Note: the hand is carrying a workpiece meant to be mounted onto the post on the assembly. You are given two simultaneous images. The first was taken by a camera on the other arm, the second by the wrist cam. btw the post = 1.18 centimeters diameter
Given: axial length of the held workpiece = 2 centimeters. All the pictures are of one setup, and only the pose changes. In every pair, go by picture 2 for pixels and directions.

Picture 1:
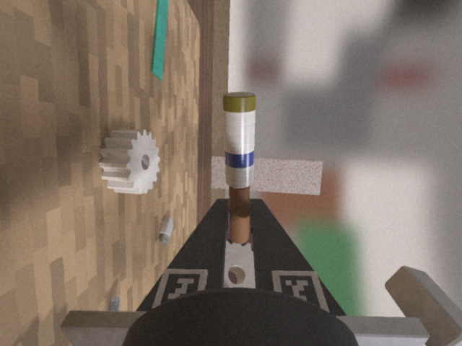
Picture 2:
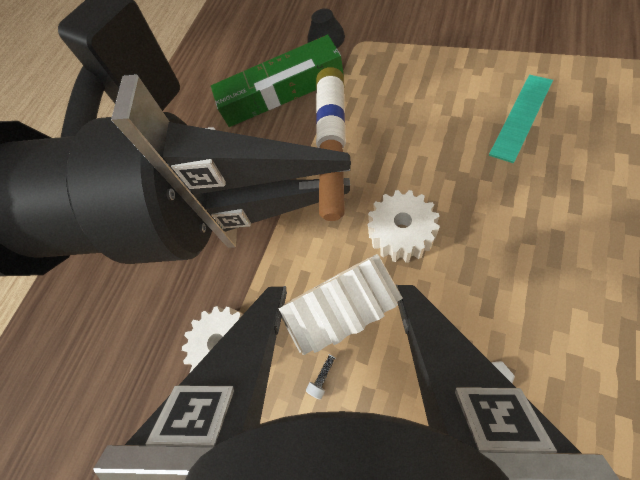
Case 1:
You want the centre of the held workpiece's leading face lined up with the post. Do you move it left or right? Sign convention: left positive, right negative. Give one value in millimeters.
-2.0
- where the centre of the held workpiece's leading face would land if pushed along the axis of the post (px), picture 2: (327, 219)

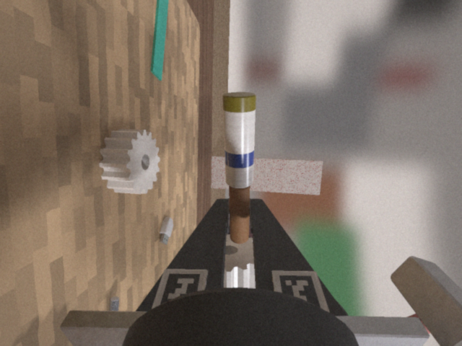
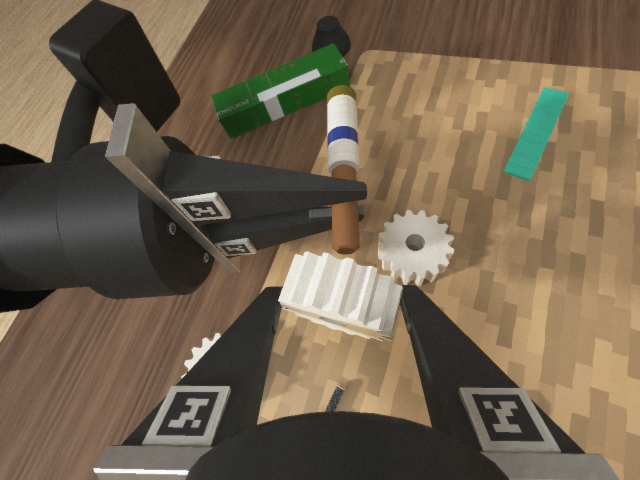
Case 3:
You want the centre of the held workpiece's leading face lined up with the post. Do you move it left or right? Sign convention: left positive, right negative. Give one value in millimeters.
-0.2
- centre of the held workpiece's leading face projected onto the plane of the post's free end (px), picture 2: (345, 256)

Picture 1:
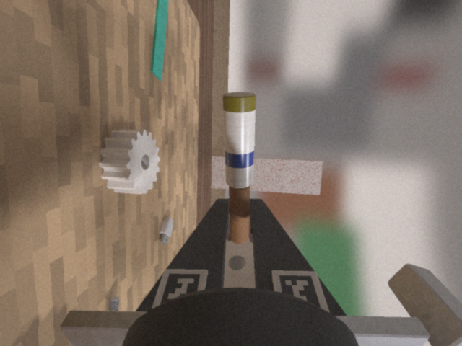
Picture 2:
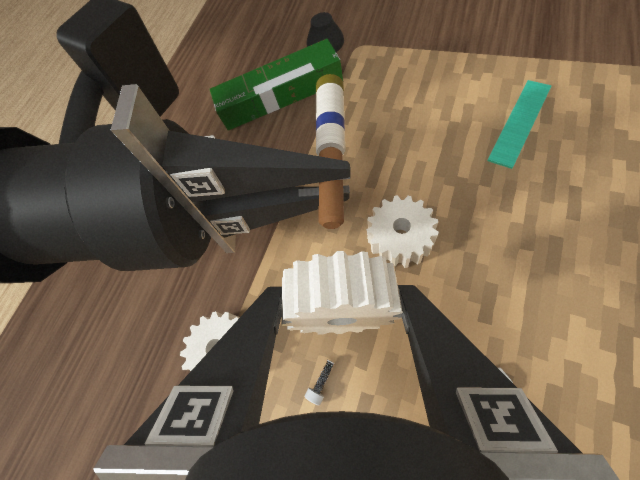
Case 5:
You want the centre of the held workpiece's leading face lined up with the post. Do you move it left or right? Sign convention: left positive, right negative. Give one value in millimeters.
+2.6
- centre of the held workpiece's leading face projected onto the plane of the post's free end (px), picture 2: (337, 226)

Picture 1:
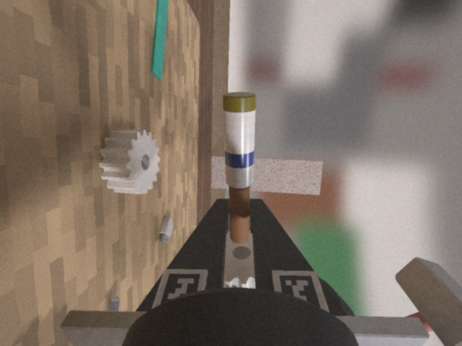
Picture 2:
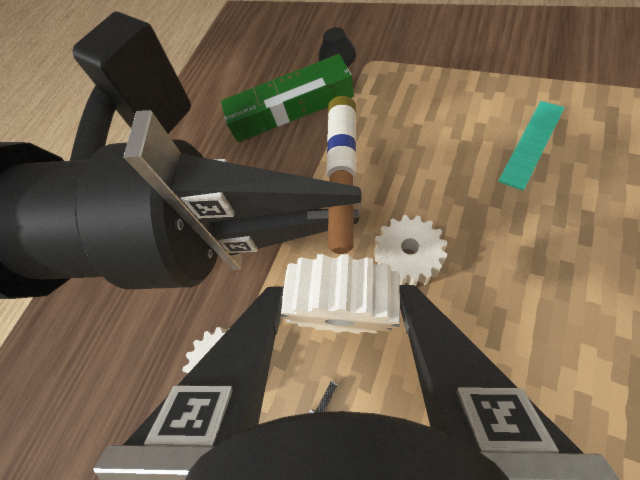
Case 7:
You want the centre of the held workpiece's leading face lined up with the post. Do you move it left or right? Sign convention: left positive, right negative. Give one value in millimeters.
+0.8
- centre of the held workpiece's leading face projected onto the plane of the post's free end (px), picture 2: (342, 249)

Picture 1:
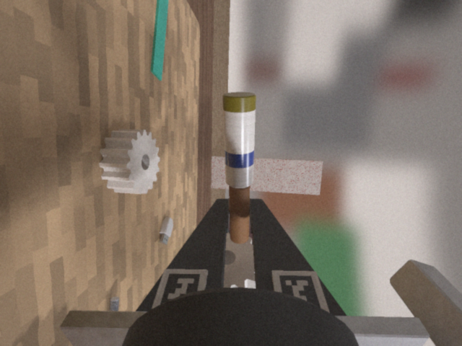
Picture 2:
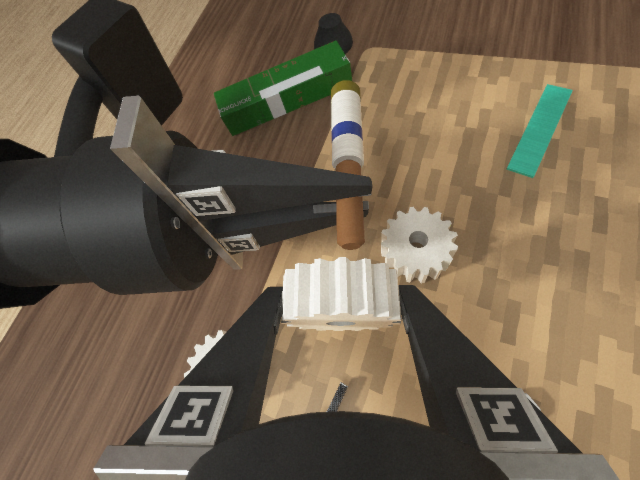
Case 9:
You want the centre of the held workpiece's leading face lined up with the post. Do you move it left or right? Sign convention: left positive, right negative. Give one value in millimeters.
-5.1
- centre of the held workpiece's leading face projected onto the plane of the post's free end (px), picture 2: (339, 253)
